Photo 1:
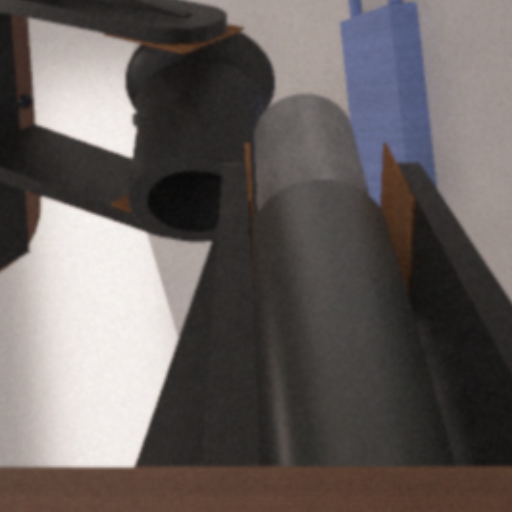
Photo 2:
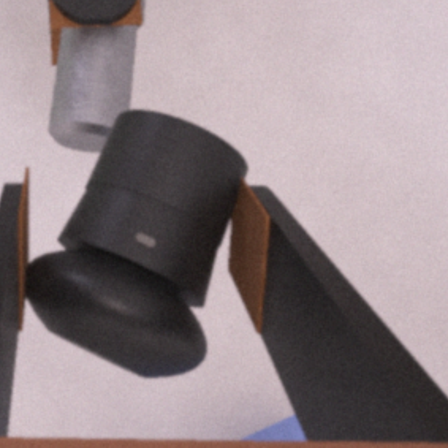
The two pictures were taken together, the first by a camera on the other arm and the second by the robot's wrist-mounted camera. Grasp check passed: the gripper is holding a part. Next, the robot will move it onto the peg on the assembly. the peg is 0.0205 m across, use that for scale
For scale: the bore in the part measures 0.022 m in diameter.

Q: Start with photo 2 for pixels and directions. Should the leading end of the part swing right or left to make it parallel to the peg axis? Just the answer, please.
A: left

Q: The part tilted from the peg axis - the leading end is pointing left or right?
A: right

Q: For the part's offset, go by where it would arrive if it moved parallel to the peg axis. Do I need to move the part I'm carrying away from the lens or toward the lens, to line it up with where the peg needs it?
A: I need to move it away from the lens.

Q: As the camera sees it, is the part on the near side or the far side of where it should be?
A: the near side

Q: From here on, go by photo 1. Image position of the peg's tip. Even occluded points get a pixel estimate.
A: (302, 132)

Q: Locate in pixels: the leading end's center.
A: (195, 202)

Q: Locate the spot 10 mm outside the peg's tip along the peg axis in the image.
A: (299, 110)

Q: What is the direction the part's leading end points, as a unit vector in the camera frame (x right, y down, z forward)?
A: [0.00, 0.66, -0.75]

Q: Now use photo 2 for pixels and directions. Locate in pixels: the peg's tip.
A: (86, 143)

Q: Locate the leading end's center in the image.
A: (180, 144)

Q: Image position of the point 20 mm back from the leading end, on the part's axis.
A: (146, 227)

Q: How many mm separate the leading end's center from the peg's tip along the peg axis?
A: 4.8 mm

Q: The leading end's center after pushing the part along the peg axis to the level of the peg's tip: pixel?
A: (181, 123)

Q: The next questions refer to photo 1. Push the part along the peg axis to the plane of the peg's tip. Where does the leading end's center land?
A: (194, 214)

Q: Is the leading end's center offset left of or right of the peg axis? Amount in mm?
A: 23.8 mm left
